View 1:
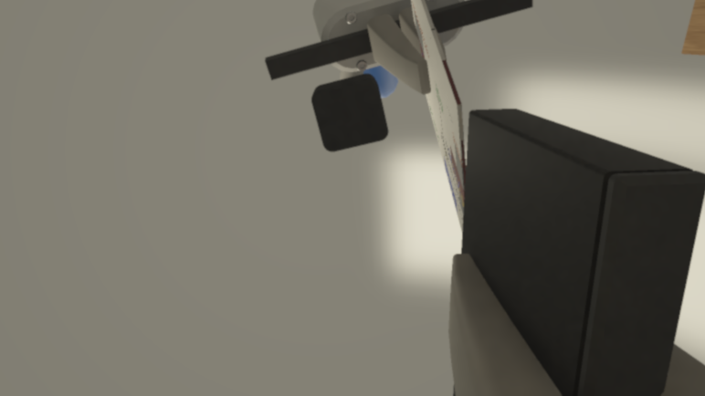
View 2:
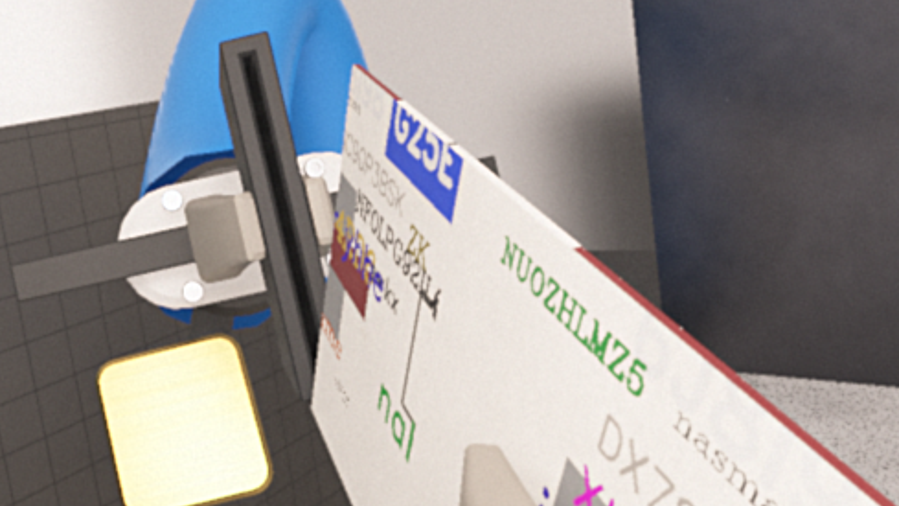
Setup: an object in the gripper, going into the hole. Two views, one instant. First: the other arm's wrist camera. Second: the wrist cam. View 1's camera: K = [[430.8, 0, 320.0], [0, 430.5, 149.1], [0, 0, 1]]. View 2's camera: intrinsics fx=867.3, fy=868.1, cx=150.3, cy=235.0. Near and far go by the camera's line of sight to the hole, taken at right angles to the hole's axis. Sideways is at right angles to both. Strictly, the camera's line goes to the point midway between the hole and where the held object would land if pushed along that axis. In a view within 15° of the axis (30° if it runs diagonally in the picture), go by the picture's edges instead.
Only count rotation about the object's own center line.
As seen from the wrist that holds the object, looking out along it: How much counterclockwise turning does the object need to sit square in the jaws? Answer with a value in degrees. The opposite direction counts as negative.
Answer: +2
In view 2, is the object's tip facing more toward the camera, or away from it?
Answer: away
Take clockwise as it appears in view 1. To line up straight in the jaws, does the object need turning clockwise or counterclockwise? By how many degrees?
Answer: clockwise, 2 degrees
